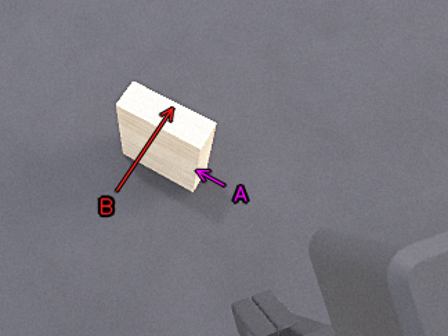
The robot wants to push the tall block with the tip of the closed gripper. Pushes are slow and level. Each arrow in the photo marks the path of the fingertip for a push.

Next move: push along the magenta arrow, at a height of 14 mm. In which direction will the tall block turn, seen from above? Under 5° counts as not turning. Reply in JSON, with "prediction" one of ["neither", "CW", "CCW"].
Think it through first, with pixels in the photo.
The push goes from (224, 185) to (197, 170).
In the photo, it goes mostly left.
The center of mass is at (164, 139). Projected to the push's height, it's at (164, 152).
The push's line passes through the center of mass.
Pushing left, through the center of mass, slides it with almost no turn.
Answer: {"prediction": "neither"}
